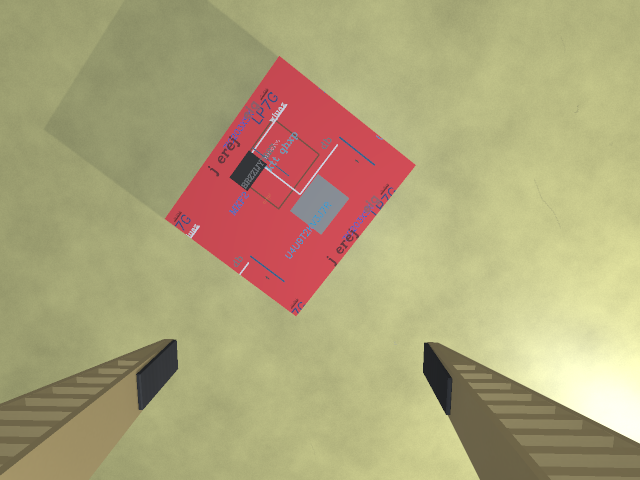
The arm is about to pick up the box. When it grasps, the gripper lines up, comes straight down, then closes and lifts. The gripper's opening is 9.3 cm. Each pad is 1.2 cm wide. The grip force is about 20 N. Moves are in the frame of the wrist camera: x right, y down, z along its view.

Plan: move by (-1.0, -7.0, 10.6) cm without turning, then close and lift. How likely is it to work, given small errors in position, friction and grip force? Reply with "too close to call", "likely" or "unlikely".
unlikely

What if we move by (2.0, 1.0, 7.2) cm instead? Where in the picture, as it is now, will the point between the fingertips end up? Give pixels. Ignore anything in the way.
(340, 330)

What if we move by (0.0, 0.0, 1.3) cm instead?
(301, 344)

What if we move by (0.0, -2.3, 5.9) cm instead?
(306, 276)

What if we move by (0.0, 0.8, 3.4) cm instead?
(303, 347)

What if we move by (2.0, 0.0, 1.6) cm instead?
(349, 342)

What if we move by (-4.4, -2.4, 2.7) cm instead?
(206, 283)

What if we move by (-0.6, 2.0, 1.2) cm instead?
(287, 394)

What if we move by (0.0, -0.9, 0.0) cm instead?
(299, 331)
